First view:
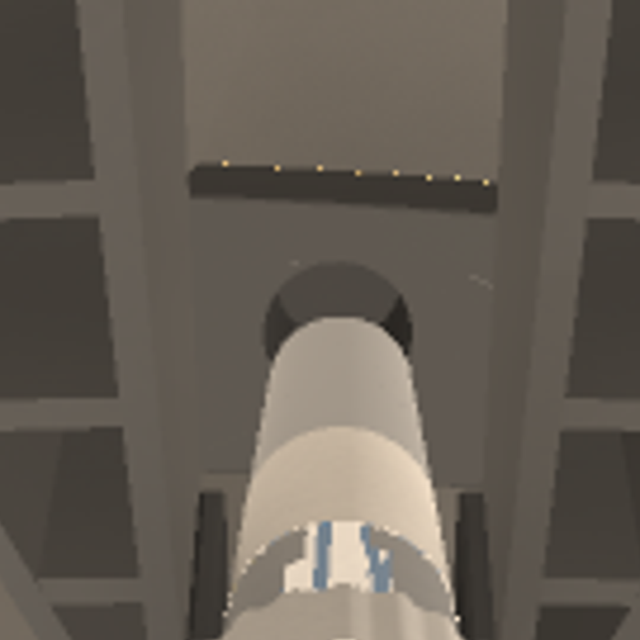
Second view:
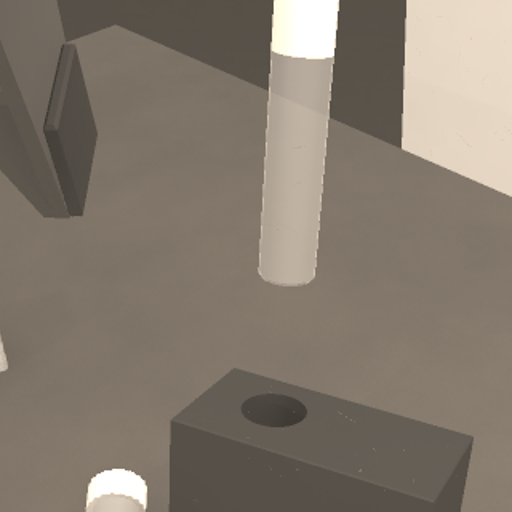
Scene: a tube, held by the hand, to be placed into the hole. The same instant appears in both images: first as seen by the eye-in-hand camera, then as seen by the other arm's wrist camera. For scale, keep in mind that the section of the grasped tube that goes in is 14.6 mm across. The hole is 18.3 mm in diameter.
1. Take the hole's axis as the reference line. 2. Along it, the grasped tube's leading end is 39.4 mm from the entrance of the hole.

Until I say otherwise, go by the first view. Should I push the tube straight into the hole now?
Yes. It's lined up and straight, so slide it straight in.
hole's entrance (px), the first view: (337, 333)
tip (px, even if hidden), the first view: (340, 383)
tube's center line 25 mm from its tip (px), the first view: (340, 433)
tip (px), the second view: (286, 276)
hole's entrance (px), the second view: (274, 410)
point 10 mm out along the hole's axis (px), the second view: (276, 378)
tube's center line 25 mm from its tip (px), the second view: (293, 182)
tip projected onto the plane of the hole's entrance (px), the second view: (277, 408)
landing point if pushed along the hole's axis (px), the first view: (340, 324)
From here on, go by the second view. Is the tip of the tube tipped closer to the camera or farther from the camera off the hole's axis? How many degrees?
0 degrees
